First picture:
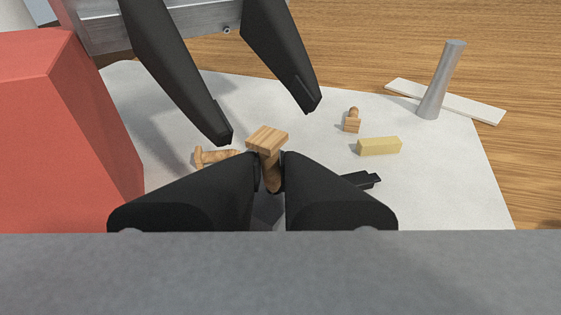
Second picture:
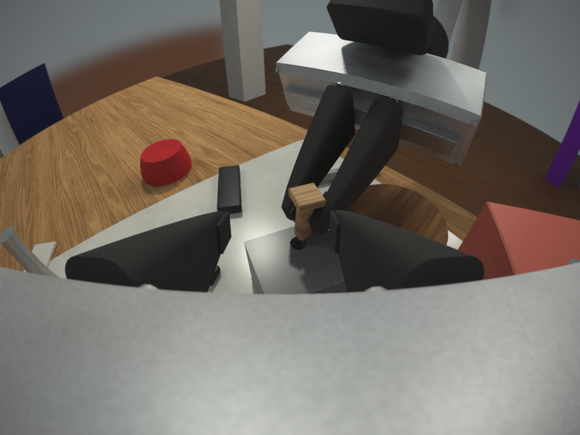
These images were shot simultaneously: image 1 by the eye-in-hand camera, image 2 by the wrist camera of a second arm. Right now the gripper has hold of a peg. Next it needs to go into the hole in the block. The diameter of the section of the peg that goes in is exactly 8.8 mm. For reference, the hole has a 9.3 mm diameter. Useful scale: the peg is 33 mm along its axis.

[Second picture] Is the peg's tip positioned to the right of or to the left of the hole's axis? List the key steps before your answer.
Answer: Lower end at (301, 237), hole at (298, 243)
Gap along the axis ≈ 2.0 mm
Pushed straight in, it lands at (301, 239)
Its miss has a component of 3.0 px right
Scale that way ≈ 1.82 px/mm
Offset = 3.0 / 1.82 = 1.6 mm
So: right
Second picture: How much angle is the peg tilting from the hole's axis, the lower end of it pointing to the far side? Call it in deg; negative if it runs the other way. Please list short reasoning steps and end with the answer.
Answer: If it were straight, the peg would be seen about 41° from end-on
It's seen about 38° from end-on
Its back end leans 41 - 38 = 3° to the near side, so its lower end points to the far side
So: 3
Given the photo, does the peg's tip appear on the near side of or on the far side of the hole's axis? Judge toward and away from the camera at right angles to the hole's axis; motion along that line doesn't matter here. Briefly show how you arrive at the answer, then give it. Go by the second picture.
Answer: The second picture: lower end at (301, 237), hole at (298, 243)
The first picture: lower end at (273, 189), hole at (274, 188)
Let g be the gap along the axis, d the offset away from the second picture's camera, and s the offset to the right in the second picture
s ≈ 1.6 mm
In the second picture it looks 3.0 mm out along the axis: 0.64 g + 0.77 d - 0.01 s = 3.0
In the first picture it looks -0.7 mm out along the axis: 0.68 g - 0.64 d - 0.36 s = -0.7
Solving: g = 2.0 mm, d = 2.3 mm
So: far side
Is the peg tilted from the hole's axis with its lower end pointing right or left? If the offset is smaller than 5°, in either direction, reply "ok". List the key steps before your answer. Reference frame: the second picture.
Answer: Lower end at (301, 237)
30 mm back along its center line: (306, 198)
If it were straight, that would be at (302, 196)
The difference has a component of 3.7 px right
At about 2.13 px/mm, that's 3.7 / 2.13 = 1.7 mm
Its back end leans asin(1.7 / 30) = 3° that way, so its lower end points left
So: ok
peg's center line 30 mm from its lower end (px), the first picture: (267, 141)
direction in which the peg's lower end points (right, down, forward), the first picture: [0.08, 0.76, 0.65]
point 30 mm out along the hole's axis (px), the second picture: (299, 202)
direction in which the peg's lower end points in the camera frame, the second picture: [-0.05, 0.67, 0.74]
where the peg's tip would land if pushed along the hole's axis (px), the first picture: (274, 192)
